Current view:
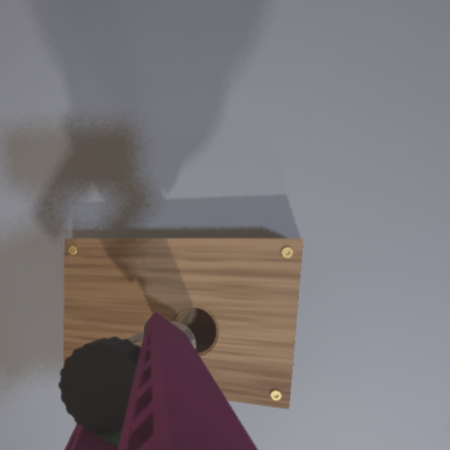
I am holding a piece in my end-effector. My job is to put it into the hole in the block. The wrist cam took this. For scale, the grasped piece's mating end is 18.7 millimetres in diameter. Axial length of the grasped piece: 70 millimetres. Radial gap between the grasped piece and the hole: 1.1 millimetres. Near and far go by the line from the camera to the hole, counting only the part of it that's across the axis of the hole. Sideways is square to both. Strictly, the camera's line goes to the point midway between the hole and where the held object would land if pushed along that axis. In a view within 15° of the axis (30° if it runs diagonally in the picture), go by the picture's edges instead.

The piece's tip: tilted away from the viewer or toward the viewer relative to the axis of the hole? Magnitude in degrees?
1° away
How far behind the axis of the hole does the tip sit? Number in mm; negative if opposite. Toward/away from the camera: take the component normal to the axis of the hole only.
+4.0
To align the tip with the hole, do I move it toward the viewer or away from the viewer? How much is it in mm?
4.0 mm toward
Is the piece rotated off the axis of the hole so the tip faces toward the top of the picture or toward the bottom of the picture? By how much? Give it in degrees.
1° up
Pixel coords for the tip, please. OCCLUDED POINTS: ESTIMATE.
[173, 344]
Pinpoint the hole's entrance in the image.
[192, 331]
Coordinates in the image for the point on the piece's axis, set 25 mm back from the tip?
[155, 355]
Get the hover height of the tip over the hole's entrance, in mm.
18.8
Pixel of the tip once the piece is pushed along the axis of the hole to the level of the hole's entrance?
[186, 337]
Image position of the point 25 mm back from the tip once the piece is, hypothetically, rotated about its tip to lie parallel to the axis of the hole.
[153, 354]
